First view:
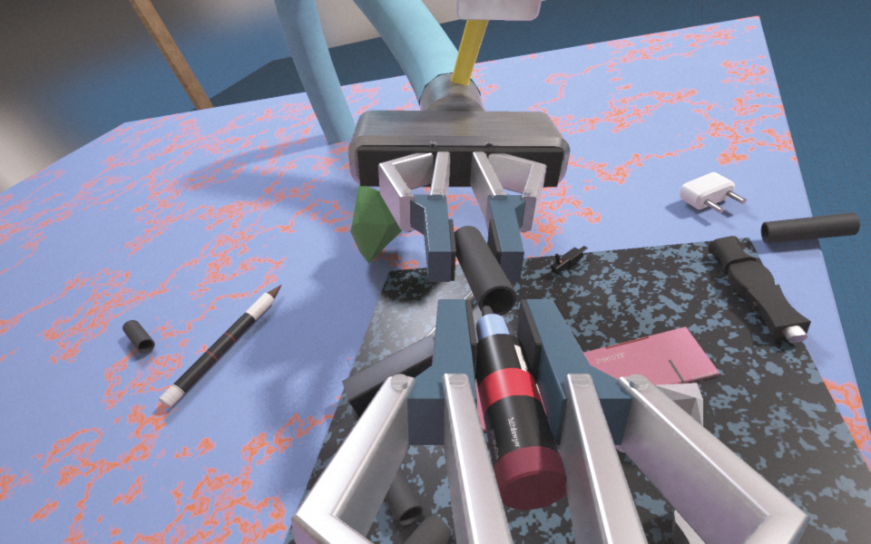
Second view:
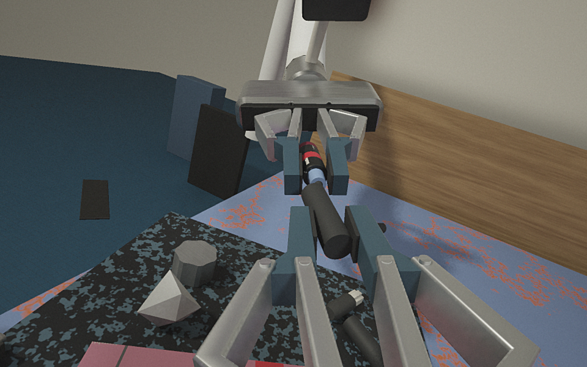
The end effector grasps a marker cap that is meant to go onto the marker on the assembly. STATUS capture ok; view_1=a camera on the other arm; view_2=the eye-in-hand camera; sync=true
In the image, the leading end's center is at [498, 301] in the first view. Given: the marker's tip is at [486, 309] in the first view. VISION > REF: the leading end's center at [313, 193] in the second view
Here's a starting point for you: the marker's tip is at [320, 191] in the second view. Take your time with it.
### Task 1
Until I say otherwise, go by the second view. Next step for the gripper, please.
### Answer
Swing the marker cap's back end 5.1° to the left and 4.6° nearer to the camera, pivoting on its leading end. Move the marker cap 4.9 mm to the right and 2.0 mm further from the camera. Then push it straight on.
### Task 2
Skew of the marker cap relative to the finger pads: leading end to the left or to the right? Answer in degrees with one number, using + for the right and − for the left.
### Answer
-9.6
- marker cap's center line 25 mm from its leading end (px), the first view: [480, 267]
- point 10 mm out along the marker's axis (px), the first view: [481, 293]
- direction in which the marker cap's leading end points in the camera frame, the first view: [0.19, 0.53, -0.83]
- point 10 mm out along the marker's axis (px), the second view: [323, 198]
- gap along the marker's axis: 3.6 mm
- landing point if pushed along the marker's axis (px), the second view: [312, 190]
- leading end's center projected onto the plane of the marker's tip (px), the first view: [499, 308]
